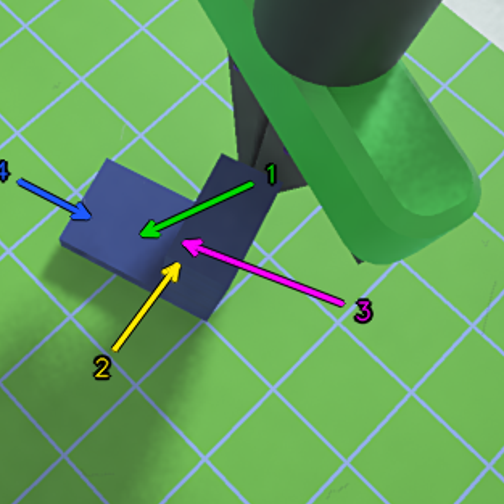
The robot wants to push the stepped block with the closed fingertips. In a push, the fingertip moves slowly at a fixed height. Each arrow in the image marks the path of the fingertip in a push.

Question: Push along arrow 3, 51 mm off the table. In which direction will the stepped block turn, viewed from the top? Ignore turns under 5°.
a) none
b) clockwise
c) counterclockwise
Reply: b
